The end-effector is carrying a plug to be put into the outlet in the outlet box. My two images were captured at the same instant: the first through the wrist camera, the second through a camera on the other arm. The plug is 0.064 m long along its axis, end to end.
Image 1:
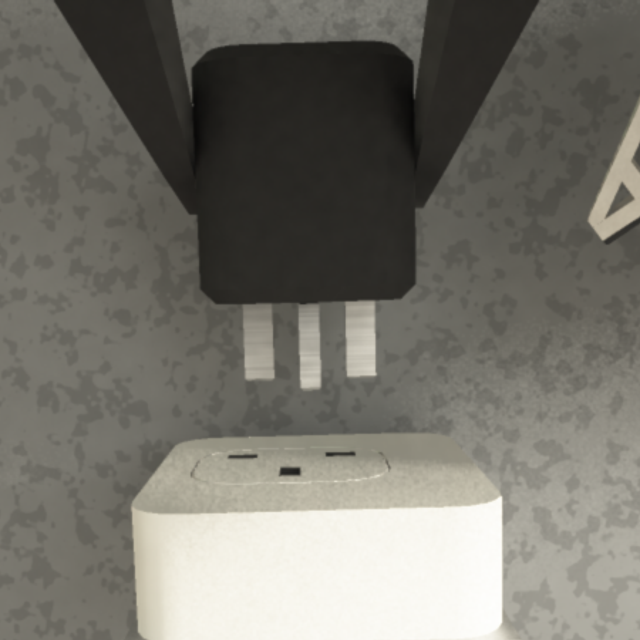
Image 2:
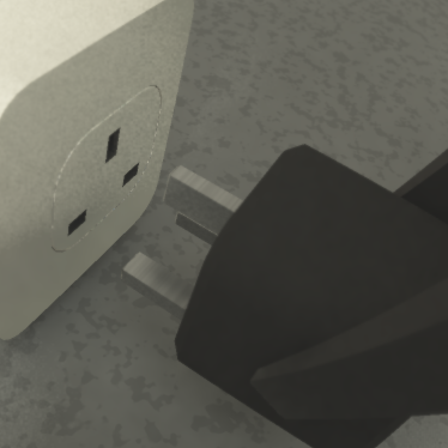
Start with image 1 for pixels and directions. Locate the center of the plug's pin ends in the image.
(310, 383)

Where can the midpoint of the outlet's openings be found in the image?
(290, 464)

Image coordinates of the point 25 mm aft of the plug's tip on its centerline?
(307, 262)

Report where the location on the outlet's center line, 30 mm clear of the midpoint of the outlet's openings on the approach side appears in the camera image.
(286, 324)

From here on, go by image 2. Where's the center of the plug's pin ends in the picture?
(163, 207)

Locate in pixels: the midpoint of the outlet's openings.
(109, 169)

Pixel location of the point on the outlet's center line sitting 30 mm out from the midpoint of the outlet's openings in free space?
(218, 234)

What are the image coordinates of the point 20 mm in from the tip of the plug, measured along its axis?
(243, 255)

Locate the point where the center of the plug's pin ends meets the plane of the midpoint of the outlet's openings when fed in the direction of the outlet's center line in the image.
(98, 168)

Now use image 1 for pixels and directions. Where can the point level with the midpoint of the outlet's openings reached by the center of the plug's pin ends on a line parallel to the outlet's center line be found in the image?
(313, 466)

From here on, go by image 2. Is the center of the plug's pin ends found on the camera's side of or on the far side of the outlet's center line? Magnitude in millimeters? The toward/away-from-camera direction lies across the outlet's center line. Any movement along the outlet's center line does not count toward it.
5.8 mm to the camera's side
